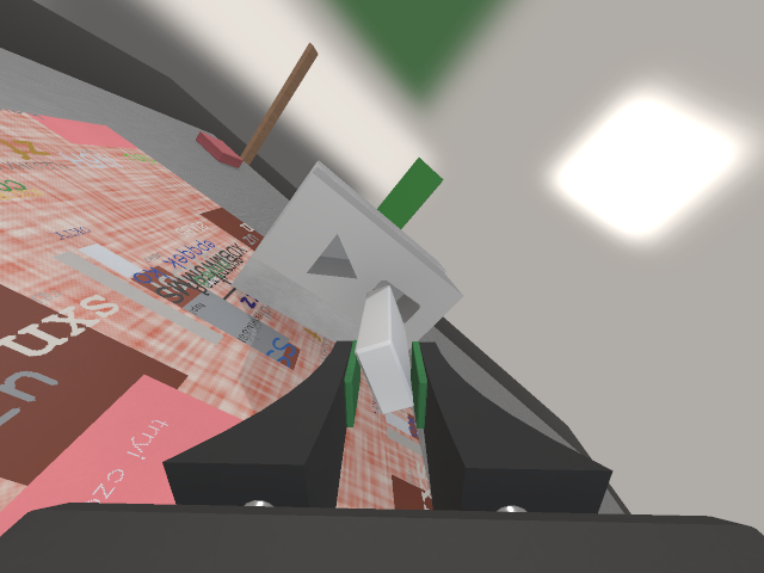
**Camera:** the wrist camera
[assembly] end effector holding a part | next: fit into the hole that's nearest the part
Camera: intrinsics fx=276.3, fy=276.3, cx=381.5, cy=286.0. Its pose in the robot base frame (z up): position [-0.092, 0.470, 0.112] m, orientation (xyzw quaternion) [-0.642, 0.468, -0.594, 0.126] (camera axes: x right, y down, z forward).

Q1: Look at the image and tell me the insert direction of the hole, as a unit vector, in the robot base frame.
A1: [1.00, 0.00, 0.00]
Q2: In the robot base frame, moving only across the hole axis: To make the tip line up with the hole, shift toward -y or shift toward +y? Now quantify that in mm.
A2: 8 mm -y
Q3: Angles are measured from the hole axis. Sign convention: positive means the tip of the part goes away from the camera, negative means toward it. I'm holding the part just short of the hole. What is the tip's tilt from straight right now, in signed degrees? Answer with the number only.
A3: 11
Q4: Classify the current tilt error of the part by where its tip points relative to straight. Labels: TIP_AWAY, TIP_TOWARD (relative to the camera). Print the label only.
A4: TIP_AWAY
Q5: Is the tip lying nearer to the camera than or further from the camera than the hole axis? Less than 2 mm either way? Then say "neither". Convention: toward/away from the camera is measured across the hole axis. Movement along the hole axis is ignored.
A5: nearer
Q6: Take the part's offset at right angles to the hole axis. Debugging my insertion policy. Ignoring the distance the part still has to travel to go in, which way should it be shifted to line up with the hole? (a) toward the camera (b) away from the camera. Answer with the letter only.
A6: b
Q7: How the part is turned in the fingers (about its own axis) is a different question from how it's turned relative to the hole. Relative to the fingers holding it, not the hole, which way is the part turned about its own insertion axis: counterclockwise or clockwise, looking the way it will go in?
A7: Counterclockwise
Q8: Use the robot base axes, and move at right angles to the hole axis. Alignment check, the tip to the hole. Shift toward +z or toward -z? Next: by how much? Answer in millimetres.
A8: 1 mm +z
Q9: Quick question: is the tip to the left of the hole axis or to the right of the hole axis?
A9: left
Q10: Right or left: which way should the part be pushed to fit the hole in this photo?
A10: It should be pushed to the right.
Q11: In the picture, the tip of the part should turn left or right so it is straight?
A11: left
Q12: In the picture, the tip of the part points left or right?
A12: right
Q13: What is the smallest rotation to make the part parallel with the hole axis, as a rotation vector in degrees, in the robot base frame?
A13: [0, -1, 13]
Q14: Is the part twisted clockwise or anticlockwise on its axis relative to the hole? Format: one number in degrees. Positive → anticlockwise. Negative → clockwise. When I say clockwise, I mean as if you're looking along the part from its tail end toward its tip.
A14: -31
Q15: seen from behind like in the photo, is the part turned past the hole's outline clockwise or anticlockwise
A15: clockwise
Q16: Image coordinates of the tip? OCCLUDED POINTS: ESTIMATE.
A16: (386, 310)
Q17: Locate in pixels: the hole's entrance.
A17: (393, 303)
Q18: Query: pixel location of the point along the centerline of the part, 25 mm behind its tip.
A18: (386, 332)
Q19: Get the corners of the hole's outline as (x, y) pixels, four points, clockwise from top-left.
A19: (383, 279), (421, 307), (403, 325), (364, 300)
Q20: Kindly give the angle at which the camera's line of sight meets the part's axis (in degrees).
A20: 23
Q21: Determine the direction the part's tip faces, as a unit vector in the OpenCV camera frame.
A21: [0.02, -0.31, 0.95]
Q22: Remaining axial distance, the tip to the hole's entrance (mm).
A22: 13 mm
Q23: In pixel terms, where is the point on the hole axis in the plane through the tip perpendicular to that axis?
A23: (398, 315)
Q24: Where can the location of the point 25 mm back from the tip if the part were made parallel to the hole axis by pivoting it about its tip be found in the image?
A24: (395, 339)
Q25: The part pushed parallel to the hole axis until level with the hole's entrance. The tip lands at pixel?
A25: (382, 298)
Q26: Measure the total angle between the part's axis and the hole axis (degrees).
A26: 13
